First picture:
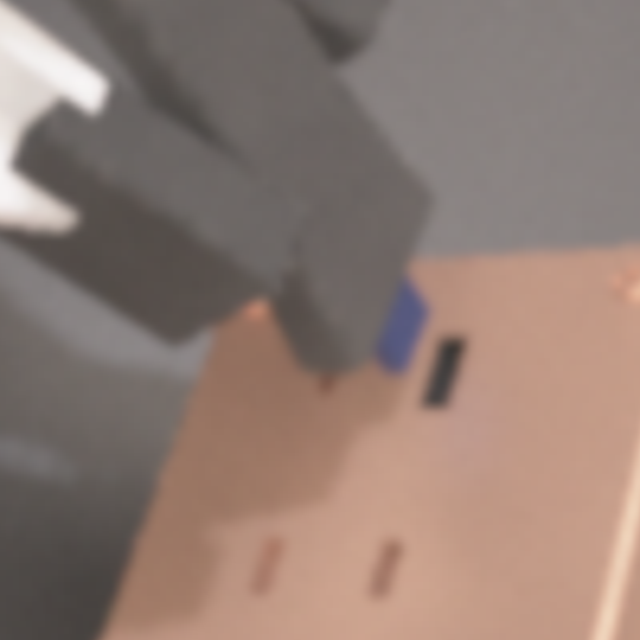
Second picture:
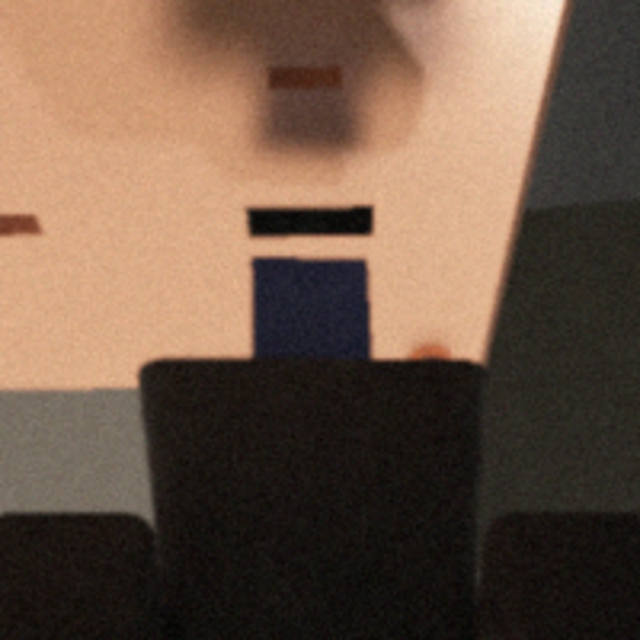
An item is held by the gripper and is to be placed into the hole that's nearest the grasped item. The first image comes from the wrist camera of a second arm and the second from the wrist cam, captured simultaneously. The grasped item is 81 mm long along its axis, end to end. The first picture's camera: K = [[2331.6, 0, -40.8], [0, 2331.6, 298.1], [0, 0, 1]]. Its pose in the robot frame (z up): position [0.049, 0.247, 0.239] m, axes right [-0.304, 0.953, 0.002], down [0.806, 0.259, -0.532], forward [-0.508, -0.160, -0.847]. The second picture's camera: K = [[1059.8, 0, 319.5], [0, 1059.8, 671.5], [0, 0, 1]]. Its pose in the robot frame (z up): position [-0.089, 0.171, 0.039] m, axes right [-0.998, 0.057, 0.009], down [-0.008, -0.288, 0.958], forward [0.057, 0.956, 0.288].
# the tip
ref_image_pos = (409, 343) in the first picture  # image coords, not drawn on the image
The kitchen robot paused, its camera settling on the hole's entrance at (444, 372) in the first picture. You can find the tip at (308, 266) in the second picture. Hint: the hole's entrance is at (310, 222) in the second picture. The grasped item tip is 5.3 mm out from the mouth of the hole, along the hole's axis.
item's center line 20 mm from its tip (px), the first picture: (327, 217)
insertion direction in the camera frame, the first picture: [0.51, 0.61, 0.61]
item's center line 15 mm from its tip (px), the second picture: (314, 449)
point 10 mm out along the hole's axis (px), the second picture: (309, 336)
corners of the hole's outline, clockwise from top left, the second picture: (244, 206), (374, 205), (373, 236), (248, 238)
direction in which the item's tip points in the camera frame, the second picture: [-0.03, -0.95, 0.30]
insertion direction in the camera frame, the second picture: [0.00, -0.96, 0.28]
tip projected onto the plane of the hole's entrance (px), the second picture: (309, 206)
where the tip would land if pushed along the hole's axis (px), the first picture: (428, 373)
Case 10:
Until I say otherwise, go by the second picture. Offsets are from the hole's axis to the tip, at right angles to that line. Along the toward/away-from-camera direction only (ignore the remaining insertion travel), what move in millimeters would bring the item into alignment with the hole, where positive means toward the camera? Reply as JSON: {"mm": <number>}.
{"mm": -1.7}
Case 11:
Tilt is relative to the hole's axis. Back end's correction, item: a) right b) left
b
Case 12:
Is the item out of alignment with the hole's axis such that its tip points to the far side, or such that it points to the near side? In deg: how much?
1° to the far side
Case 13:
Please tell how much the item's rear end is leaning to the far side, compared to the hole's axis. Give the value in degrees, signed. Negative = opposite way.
-1
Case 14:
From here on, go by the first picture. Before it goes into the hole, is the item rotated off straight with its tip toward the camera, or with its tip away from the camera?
It's rotated with its tip toward the camera.
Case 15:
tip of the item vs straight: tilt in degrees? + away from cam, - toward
-2°
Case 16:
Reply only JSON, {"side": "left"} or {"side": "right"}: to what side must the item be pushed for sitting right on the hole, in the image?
{"side": "right"}
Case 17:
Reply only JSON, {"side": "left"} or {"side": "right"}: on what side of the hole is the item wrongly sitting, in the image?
{"side": "left"}
